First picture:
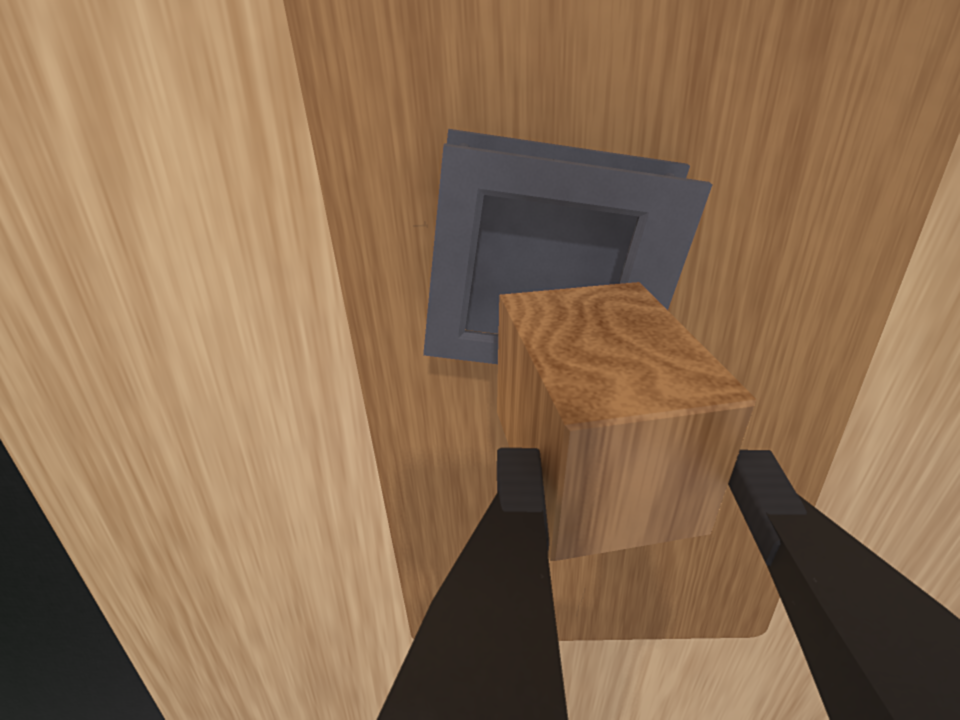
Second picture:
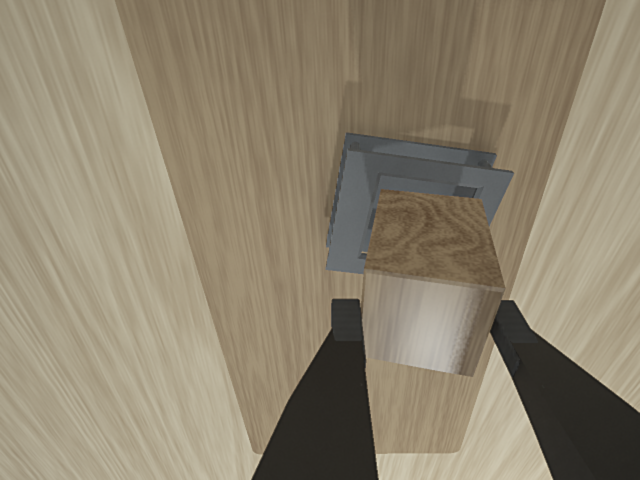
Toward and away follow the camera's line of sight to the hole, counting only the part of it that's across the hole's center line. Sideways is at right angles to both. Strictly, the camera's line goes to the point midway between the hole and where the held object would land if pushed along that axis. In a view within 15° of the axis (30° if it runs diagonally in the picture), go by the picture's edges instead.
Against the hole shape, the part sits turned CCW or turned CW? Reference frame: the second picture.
CCW

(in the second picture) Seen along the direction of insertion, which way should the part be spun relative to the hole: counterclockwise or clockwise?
It should be spun clockwise.

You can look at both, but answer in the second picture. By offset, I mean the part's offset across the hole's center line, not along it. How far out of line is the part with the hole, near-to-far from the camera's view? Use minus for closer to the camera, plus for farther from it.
-11.2 mm

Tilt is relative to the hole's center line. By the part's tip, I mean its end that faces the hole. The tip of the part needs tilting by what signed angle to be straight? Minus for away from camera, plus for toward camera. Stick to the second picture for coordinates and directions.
+6°

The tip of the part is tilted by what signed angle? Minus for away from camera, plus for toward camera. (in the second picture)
-6°

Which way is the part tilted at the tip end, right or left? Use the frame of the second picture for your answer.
Right

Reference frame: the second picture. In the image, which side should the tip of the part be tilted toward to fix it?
Left

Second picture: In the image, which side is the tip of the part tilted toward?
Right
